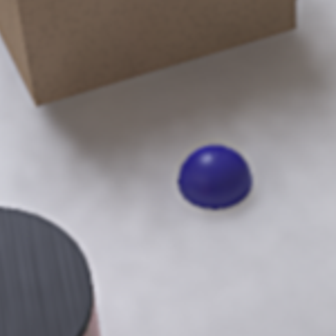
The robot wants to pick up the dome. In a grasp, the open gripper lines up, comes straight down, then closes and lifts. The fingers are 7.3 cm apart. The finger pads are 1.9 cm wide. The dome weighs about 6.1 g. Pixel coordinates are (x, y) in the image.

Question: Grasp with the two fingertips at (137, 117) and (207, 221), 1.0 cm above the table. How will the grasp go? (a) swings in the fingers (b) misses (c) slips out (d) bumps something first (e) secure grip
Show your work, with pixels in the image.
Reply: Way in: clear.
The fingers overlap it by 0.5 cm from their tips.
They meet a corner or a slope.
That's too steep for friction to hold.
Answer: c
